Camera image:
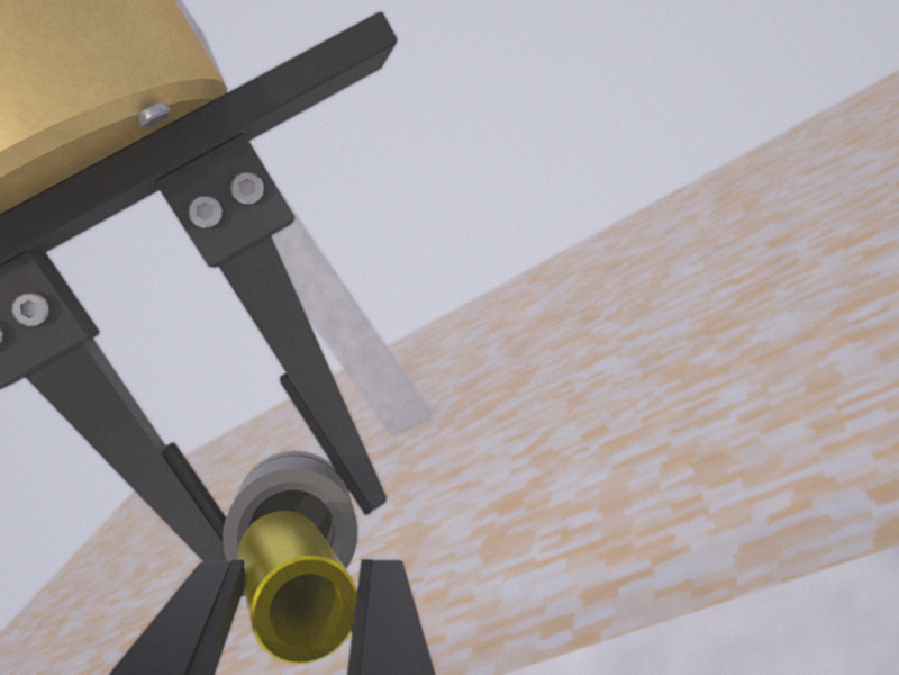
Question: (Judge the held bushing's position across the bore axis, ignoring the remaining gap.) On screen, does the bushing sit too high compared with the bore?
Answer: No
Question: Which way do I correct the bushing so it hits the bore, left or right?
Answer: right
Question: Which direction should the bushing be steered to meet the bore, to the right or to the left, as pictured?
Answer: It should be steered to the right.
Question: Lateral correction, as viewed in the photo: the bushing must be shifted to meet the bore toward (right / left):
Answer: Right
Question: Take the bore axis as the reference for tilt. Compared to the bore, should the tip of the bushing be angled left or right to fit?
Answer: Right.
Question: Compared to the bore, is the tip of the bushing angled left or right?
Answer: Left.
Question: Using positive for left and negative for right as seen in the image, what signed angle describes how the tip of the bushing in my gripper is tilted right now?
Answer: 8°
